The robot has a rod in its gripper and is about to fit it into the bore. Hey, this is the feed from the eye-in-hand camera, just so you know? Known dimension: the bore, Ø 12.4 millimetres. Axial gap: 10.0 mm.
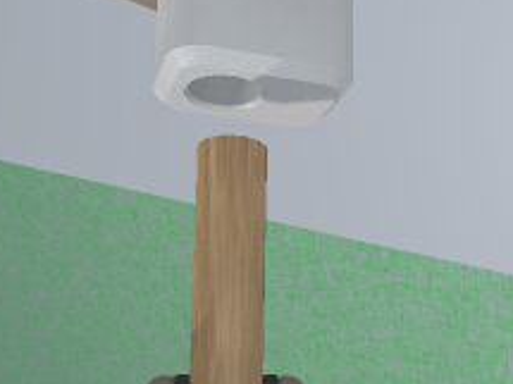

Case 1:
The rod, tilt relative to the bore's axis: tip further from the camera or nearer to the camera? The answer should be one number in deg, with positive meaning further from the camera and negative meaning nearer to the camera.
0.0

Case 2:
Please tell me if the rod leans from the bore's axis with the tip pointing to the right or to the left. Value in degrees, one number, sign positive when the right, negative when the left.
0.0

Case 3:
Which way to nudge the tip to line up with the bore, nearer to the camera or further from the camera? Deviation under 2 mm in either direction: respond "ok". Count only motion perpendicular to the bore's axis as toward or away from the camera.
ok
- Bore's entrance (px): (224, 94)
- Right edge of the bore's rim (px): (261, 95)
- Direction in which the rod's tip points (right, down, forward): [0.02, -0.98, 0.18]
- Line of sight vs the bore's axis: 65.2 degrees
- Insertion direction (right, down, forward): [0.02, -0.98, 0.18]
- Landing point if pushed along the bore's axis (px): (234, 92)
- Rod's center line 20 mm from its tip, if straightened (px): (229, 265)
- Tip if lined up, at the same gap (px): (222, 149)
